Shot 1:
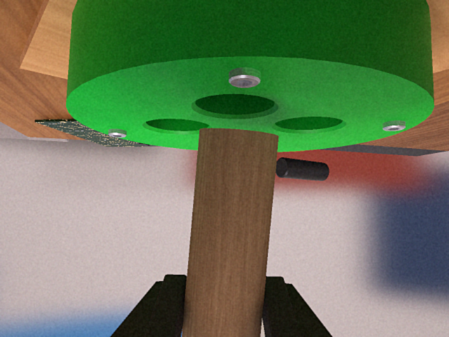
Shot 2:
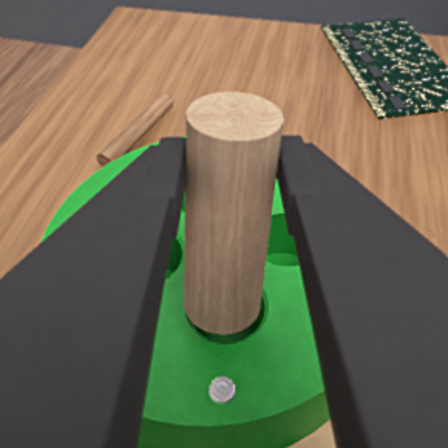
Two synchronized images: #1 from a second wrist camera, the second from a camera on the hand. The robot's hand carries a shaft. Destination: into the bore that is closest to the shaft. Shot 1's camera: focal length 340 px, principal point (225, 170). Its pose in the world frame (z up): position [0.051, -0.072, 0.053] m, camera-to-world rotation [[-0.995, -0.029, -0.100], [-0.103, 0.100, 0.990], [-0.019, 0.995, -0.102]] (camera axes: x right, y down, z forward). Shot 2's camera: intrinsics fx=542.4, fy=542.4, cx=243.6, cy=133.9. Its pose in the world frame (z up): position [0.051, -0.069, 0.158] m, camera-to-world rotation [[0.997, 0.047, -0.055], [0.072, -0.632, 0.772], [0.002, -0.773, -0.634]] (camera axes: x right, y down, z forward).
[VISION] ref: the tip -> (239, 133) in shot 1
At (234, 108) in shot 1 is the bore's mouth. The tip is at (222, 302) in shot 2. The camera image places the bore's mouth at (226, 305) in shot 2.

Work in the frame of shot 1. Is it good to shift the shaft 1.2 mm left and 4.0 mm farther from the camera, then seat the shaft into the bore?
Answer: Not yet. Swing the shaft's tail end 4° right and 7° closer to the camera, pivoting on its tip. Then make that move, and push it straight in.
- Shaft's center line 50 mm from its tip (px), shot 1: (221, 330)
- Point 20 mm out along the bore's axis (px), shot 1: (233, 183)
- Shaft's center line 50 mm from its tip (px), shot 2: (233, 140)
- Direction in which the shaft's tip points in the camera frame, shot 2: [-0.07, 0.85, 0.53]
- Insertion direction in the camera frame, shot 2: [0.00, 0.77, 0.63]
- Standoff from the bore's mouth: 7.6 mm
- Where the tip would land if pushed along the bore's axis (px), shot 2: (222, 318)
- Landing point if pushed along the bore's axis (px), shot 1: (239, 103)
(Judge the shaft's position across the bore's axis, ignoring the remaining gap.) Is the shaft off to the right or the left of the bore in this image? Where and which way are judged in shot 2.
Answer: The left
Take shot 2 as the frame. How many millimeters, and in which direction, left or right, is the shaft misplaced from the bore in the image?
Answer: 1.2 mm, left
